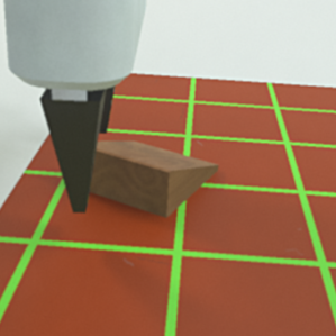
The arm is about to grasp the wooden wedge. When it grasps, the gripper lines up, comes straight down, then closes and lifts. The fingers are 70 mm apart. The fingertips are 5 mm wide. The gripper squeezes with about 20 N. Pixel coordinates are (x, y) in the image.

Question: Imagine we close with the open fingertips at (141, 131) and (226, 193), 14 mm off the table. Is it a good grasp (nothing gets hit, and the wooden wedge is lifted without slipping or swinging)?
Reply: No
